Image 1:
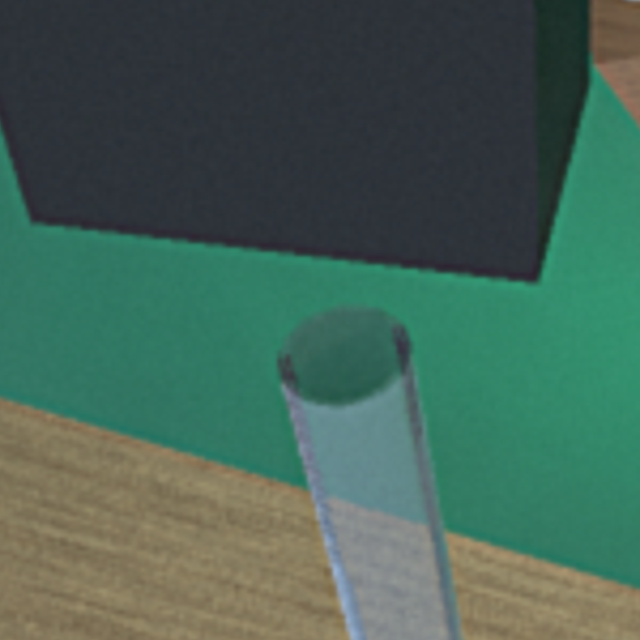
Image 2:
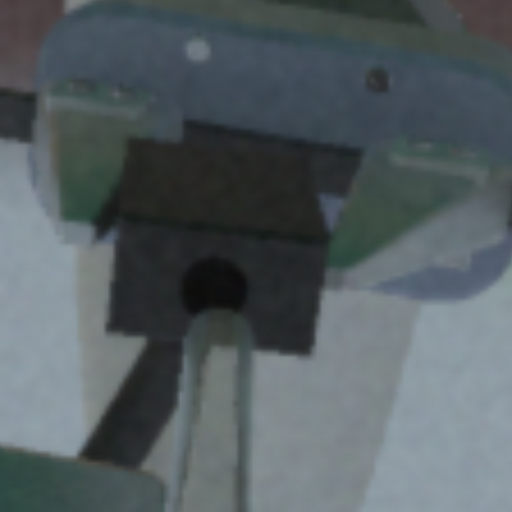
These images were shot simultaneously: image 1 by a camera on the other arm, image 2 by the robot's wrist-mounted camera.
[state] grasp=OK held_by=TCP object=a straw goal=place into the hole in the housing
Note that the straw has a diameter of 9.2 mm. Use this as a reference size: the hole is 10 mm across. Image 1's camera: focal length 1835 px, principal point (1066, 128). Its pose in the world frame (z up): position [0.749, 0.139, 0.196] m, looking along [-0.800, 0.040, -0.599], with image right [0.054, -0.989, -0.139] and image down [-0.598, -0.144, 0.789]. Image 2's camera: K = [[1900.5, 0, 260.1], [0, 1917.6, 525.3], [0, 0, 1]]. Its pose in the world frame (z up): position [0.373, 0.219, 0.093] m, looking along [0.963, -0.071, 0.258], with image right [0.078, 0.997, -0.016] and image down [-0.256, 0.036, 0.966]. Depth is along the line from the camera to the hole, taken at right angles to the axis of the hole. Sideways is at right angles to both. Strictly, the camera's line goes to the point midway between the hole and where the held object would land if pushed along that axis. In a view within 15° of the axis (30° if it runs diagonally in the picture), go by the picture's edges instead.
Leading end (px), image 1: (345, 354)
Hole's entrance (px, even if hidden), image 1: (336, 165)
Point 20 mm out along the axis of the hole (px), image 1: (360, 346)
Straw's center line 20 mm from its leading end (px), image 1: (377, 499)
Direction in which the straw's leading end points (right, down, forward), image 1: [0.15, -0.68, -0.72]
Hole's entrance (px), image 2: (213, 290)
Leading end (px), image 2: (219, 341)
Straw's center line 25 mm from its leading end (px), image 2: (215, 400)
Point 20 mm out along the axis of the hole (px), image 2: (216, 332)
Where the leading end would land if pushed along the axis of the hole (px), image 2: (217, 299)
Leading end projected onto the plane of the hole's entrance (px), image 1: (320, 179)
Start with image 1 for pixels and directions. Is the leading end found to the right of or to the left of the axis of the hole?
Left
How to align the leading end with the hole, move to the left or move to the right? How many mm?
1.1 mm right
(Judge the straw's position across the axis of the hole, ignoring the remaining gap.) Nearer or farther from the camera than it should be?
nearer
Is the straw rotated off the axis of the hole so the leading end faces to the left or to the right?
Left
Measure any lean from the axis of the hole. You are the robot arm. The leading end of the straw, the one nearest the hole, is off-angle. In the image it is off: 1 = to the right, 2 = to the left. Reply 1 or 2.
2
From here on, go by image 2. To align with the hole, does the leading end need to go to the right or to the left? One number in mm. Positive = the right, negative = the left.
-0.4
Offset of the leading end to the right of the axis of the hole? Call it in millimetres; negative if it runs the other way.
+0.4
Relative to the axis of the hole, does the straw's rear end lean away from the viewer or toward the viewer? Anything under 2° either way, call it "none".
none
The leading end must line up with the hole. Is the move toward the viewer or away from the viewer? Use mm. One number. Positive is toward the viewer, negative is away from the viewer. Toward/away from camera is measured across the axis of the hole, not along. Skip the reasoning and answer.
+1.4
